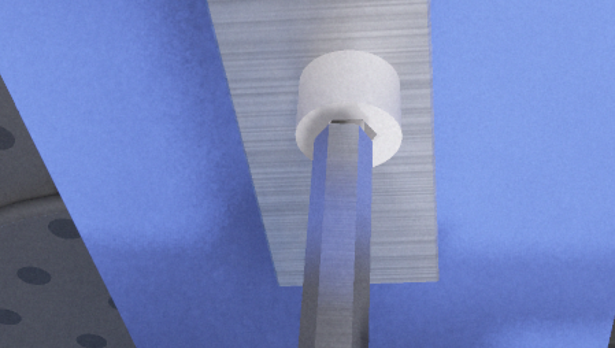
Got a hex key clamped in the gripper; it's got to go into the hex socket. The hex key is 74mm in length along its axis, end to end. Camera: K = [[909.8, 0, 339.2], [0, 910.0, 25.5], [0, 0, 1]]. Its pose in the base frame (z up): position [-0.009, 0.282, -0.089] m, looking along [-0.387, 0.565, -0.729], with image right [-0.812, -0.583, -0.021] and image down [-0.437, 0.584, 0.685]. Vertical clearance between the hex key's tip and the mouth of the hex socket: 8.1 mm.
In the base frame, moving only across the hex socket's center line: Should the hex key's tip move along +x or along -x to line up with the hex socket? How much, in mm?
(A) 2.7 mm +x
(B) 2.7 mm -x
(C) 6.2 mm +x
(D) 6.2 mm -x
D
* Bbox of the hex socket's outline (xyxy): [321, 120, 375, 153]
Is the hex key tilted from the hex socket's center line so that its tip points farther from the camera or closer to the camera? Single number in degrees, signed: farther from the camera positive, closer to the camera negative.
-1
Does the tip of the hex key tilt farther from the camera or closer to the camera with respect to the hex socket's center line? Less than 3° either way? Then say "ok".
ok
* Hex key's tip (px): [343, 137]
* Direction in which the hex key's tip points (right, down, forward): [0.04, -0.70, 0.72]
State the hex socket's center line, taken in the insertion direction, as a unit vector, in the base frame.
[0.00, 0.00, -1.00]
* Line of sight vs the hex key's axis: 51°
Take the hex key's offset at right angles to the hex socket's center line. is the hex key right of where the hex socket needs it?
no
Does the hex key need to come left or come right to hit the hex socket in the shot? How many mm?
Right, 0.7 mm
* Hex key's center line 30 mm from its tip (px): [333, 337]
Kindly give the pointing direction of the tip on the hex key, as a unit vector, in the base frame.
[-0.01, -0.03, -1.00]
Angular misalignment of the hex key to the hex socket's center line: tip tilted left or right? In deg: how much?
Right, 1°
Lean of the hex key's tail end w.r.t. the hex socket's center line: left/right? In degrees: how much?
Left, 1°
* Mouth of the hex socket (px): [348, 137]
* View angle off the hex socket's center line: 50°
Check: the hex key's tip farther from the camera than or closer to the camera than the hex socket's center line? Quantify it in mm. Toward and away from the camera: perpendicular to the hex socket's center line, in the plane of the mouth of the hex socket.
Closer, 9.6 mm
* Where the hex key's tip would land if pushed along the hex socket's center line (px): [344, 95]
